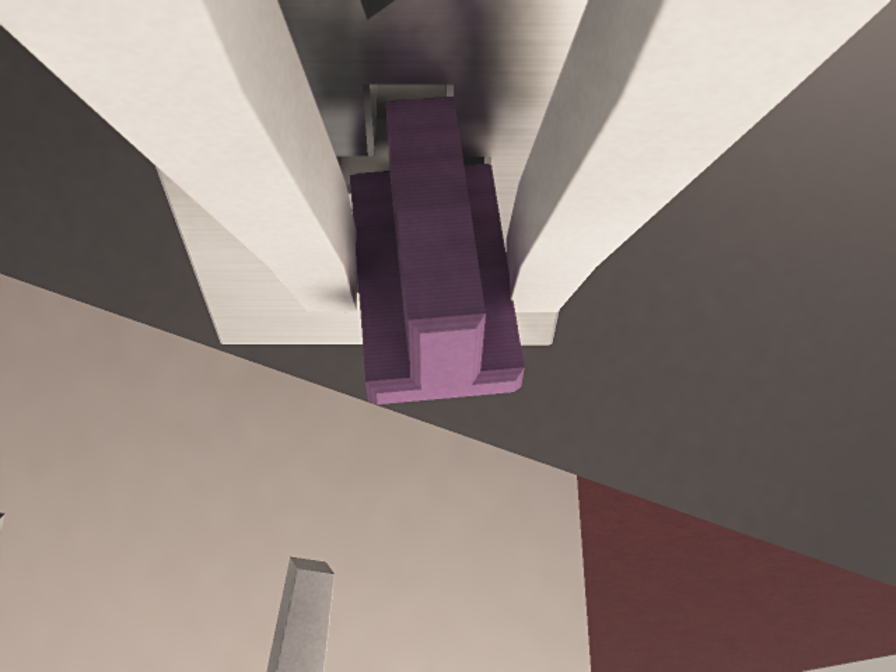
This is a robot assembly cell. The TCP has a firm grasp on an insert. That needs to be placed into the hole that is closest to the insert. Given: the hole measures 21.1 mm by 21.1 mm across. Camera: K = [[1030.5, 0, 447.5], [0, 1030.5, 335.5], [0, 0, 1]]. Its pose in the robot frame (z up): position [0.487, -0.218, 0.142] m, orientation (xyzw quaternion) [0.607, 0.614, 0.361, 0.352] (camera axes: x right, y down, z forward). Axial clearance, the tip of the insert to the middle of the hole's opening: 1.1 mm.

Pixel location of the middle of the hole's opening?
(409, 143)
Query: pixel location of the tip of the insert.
(419, 142)
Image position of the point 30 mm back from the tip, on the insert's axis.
(443, 334)
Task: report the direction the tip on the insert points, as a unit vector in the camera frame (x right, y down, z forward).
[-0.11, -0.87, 0.48]
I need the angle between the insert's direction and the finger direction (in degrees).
74°
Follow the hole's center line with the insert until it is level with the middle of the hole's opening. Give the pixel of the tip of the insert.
(419, 136)
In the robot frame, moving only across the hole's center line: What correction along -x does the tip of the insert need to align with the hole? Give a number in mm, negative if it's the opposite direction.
-1.4
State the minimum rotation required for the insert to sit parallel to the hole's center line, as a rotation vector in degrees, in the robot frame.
[6, 0, 0]
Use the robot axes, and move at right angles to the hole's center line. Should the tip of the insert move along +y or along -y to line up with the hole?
-y
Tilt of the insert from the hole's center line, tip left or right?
Left
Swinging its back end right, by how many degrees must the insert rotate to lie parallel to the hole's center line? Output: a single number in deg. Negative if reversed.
-6
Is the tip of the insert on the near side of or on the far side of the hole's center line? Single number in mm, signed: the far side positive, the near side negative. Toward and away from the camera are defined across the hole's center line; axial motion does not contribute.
-1.4
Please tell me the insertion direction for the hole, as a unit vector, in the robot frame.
[0.00, 0.00, -1.00]
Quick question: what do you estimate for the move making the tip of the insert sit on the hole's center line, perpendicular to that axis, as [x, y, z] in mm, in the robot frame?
[1.4, -1.4, 0.0]
